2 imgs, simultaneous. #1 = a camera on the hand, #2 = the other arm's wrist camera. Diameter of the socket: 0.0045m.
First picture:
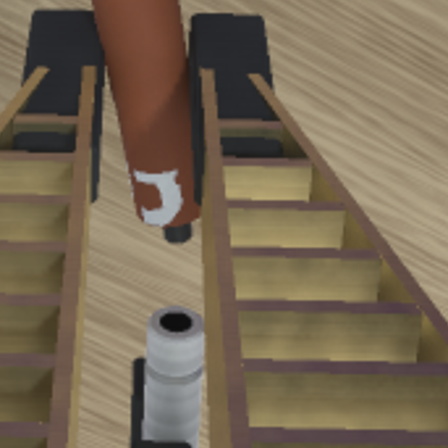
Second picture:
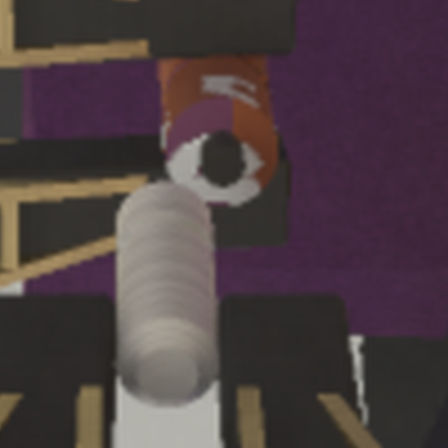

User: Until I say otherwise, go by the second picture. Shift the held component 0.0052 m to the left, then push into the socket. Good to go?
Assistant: Not yet. Tilt the held component's tail end 11 degrees toward the viewer, pivoting on its tip. Then make that move, and slide it straight in.
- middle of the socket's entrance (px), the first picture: (176, 322)
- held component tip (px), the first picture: (178, 236)
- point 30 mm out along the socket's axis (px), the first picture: (185, 122)
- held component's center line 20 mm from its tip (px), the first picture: (154, 104)
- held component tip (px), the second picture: (223, 166)
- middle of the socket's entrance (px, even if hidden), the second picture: (164, 221)
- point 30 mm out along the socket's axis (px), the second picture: (160, 71)
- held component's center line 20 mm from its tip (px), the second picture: (217, 109)
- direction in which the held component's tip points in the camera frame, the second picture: [-0.01, 0.29, -0.96]
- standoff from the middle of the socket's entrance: 0.0100 m
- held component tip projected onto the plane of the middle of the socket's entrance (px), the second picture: (227, 221)
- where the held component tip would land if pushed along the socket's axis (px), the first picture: (176, 298)
